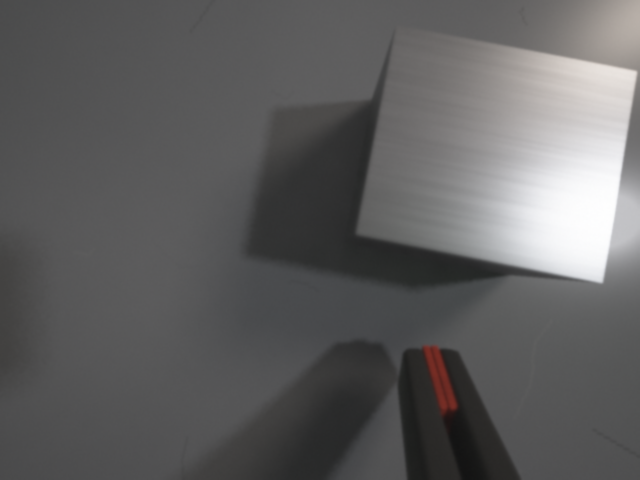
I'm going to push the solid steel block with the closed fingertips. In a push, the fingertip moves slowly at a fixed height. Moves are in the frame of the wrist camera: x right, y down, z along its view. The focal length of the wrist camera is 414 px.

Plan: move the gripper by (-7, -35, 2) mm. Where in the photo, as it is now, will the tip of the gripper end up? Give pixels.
(392, 199)

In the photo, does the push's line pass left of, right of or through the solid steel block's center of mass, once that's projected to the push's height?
Left of it

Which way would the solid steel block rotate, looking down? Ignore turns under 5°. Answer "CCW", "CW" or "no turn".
CW

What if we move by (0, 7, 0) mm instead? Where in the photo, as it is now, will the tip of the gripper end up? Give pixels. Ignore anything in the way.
(425, 395)

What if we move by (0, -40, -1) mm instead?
(426, 174)

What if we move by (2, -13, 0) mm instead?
(432, 302)
